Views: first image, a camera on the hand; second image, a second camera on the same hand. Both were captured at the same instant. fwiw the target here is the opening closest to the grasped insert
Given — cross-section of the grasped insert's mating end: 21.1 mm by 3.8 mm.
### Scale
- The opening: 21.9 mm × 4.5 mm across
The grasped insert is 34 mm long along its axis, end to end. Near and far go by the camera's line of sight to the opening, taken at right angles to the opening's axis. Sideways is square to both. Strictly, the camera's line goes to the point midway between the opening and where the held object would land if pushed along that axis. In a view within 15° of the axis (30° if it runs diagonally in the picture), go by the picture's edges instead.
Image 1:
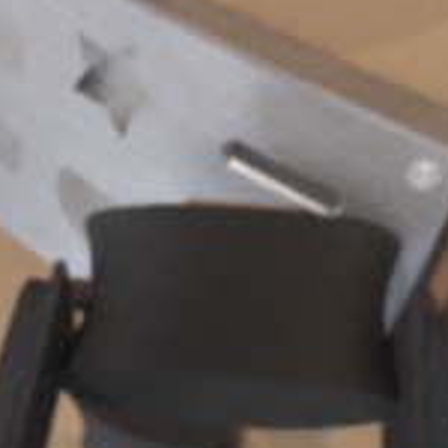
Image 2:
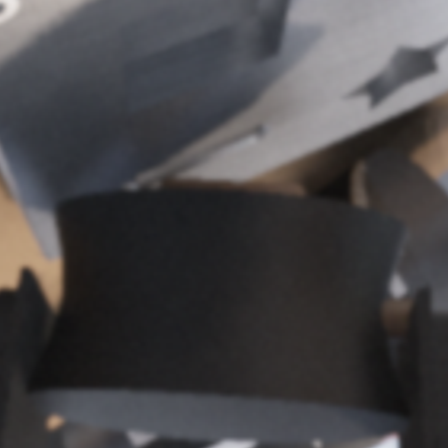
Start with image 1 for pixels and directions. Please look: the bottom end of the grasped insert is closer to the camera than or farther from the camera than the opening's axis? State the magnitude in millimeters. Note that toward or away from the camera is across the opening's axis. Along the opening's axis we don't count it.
3.6 mm farther
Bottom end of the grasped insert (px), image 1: [246, 209]
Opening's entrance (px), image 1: [280, 177]
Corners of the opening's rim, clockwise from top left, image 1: [229, 139], [341, 197], [334, 216], [224, 158]
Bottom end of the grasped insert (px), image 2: [232, 186]
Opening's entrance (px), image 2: [200, 158]
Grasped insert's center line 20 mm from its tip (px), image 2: [221, 315]
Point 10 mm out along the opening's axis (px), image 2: [229, 216]
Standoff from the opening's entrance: 7.1 mm
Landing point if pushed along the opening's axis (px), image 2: [210, 145]
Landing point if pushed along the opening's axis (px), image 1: [268, 187]
